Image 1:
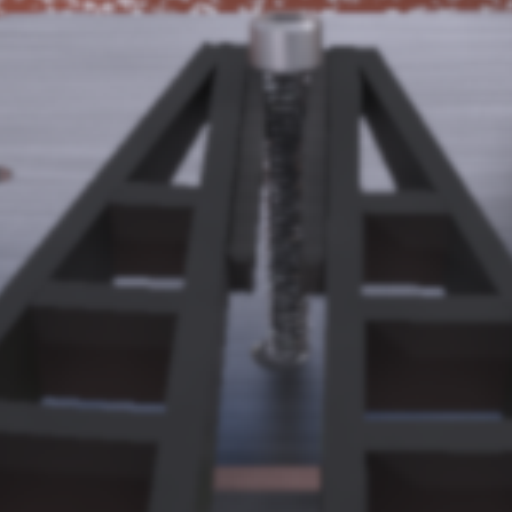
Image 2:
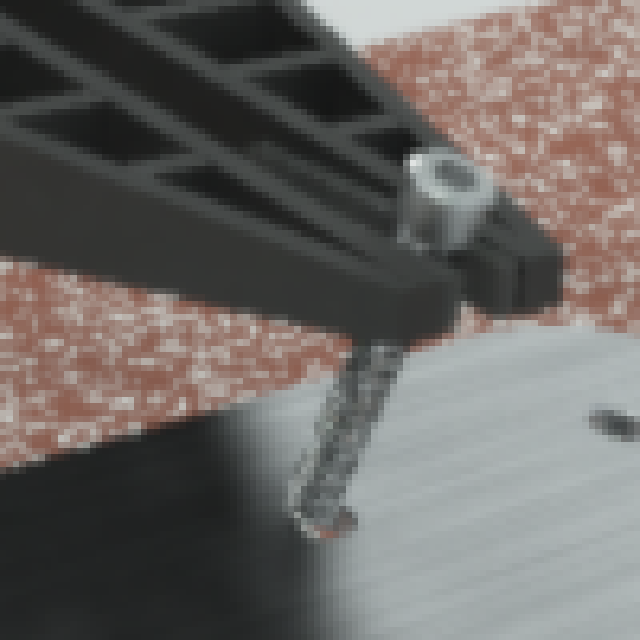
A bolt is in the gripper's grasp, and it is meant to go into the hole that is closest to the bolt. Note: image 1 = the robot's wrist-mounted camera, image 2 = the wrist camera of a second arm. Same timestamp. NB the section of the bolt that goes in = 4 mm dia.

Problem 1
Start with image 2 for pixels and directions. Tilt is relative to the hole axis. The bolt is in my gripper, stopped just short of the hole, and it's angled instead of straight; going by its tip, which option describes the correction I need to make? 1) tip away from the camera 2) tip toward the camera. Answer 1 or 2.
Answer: 2

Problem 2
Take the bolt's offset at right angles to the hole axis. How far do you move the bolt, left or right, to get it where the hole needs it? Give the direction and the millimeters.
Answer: 1 mm right

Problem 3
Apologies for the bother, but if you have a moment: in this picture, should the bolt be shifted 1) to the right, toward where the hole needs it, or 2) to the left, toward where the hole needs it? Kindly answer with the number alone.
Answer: 1

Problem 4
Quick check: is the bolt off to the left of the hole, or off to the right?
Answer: It's off to the left.

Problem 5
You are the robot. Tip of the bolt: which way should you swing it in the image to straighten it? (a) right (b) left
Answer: a

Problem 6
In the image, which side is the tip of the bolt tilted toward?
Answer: Left

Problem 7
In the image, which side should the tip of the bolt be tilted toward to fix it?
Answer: Right
